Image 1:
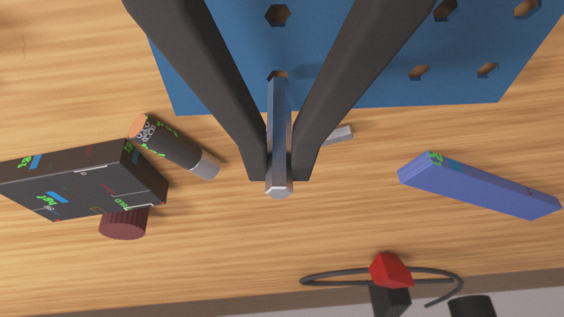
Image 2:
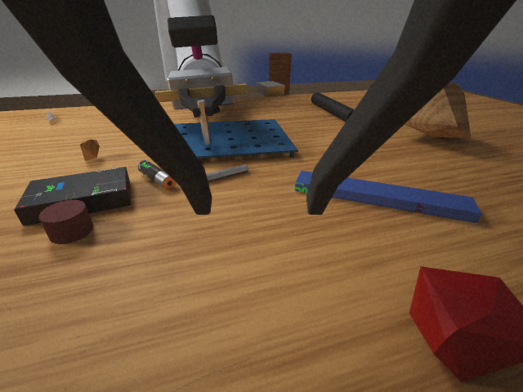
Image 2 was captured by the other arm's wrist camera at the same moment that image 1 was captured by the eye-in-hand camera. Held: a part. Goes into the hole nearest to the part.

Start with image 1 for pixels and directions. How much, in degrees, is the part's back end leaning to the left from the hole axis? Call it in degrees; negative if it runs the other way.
3.4

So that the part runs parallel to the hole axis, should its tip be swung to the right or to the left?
left

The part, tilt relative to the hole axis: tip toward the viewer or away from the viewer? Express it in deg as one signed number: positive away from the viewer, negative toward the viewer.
-0.9

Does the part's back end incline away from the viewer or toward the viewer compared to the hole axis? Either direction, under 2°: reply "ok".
ok

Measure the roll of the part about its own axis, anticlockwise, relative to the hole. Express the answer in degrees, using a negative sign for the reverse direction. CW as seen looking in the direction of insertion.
0.0

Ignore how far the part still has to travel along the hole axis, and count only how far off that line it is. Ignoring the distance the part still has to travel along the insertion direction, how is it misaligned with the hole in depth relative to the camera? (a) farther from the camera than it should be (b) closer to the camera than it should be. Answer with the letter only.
b

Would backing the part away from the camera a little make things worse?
No
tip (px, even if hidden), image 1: [279, 83]
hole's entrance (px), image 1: [278, 78]
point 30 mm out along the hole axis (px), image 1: [283, 136]
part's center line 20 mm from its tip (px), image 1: [279, 122]
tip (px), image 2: [208, 143]
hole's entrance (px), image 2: [208, 148]
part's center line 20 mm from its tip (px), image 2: [205, 127]
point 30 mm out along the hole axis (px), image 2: [206, 123]
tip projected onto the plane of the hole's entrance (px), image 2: [208, 148]
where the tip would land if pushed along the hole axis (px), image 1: [278, 74]

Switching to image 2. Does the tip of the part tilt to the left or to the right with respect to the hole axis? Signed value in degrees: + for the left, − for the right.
-3.3

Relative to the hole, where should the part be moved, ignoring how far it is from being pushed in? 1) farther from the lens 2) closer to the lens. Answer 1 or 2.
2

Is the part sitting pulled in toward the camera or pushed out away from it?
Pushed out away from the camera, 2.3 mm.
